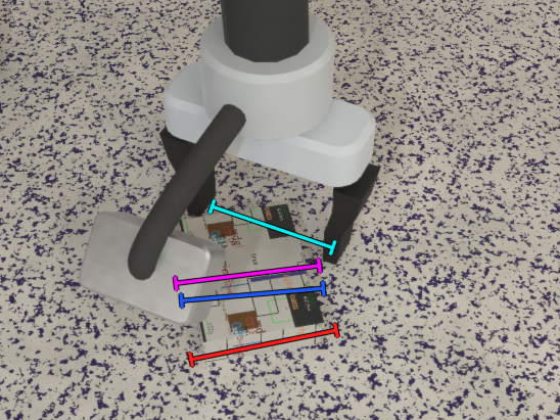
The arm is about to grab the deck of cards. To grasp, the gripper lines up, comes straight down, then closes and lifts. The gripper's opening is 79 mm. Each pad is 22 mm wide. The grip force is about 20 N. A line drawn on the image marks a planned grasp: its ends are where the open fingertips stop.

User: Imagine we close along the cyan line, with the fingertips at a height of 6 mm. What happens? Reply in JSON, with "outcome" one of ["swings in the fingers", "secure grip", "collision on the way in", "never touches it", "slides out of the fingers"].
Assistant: {"outcome": "slides out of the fingers"}
